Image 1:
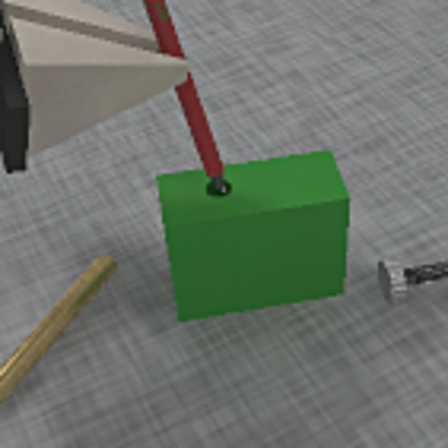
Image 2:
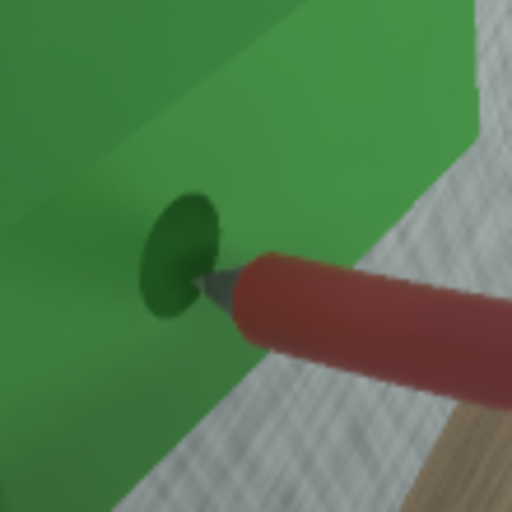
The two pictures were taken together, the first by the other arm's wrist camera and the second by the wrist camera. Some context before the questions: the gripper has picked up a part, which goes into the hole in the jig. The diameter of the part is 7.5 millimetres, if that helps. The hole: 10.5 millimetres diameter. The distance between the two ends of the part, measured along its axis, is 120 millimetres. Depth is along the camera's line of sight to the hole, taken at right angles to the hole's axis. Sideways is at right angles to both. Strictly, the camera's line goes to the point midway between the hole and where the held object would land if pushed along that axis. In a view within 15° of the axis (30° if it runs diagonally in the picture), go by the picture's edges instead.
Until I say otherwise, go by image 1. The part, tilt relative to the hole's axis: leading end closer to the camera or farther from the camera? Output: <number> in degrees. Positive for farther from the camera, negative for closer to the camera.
-18
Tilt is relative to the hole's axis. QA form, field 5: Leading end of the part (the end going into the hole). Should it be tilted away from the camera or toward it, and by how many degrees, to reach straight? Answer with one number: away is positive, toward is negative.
18°
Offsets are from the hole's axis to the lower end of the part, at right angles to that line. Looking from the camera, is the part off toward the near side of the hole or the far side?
Near side
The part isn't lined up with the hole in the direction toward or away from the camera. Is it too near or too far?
Too near
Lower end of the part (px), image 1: (222, 192)
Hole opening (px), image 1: (218, 188)
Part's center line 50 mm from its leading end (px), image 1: (180, 75)
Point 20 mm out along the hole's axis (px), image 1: (215, 149)
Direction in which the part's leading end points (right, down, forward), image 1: [0.28, 0.85, 0.44]
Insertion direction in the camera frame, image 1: [0.03, 0.73, 0.69]
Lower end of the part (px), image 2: (197, 280)
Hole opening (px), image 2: (180, 256)
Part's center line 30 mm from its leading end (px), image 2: (474, 348)
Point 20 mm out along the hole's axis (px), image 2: (408, 340)
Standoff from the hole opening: 0 mm
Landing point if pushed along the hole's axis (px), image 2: (194, 279)
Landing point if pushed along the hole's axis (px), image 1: (222, 193)
